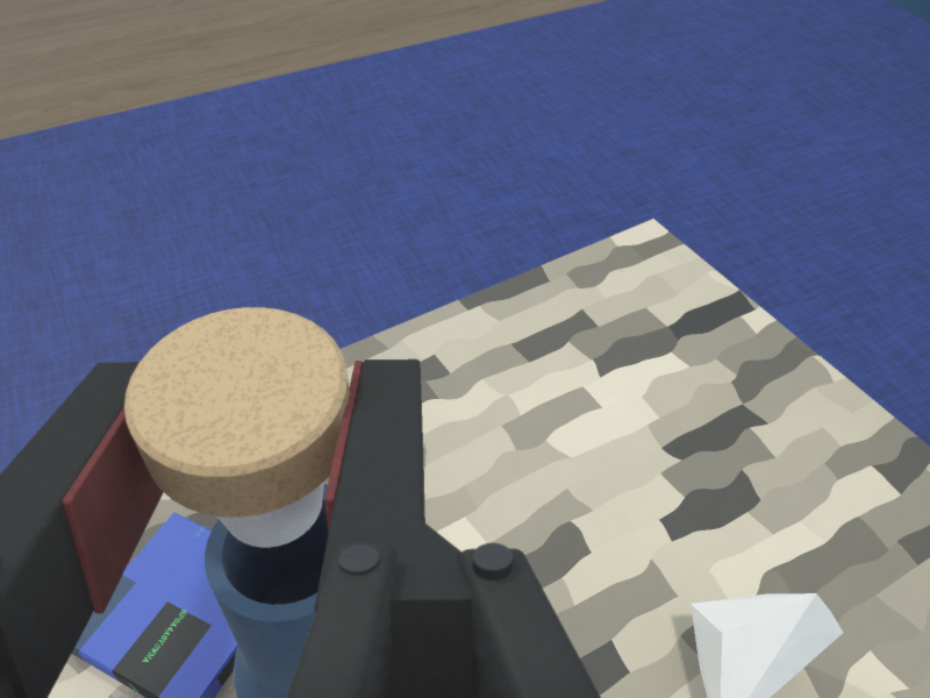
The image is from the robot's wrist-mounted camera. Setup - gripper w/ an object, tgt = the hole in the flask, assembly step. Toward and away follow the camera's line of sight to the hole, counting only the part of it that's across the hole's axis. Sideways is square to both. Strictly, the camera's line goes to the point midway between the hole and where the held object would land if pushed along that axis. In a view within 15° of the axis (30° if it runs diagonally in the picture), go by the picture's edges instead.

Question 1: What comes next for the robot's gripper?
It's lined up and straight, so slide it straight in.
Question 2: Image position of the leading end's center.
(272, 503)
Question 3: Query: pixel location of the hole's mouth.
(286, 545)
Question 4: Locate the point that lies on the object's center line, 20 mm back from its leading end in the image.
(253, 438)
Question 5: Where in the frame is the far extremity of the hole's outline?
(270, 496)
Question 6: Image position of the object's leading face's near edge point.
(285, 543)
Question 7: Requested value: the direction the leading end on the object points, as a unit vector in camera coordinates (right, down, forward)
[-0.01, 0.67, 0.75]
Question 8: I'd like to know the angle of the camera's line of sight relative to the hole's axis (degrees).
32.0°
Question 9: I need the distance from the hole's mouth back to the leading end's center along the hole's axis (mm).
16 mm
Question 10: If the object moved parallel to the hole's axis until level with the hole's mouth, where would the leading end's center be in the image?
(286, 546)
